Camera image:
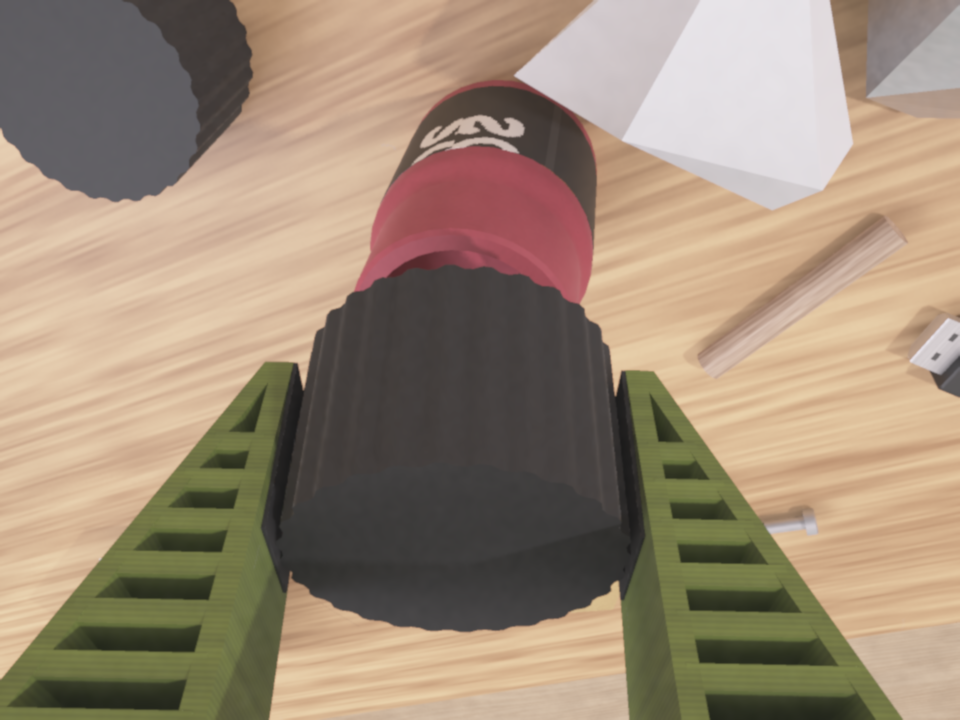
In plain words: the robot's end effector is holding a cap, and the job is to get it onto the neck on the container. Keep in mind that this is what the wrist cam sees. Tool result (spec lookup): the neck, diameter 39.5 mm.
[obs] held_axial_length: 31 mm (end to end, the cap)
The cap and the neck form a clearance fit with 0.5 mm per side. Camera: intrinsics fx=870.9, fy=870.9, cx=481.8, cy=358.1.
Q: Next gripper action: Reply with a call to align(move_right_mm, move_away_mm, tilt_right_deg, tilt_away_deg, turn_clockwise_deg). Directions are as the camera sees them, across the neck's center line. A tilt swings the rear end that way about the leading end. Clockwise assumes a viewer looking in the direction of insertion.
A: align(-1.6, 6.2, -9, -11, 0)
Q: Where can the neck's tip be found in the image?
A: (461,332)
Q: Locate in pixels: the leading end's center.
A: (461,373)
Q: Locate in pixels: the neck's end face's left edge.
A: (354,306)
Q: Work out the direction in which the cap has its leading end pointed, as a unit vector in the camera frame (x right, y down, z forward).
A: [0.01, -0.76, 0.65]
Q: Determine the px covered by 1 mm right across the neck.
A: 5.8
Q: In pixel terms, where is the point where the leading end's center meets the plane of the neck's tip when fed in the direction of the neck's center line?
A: (477,305)
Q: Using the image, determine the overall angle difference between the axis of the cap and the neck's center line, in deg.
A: 14.4°
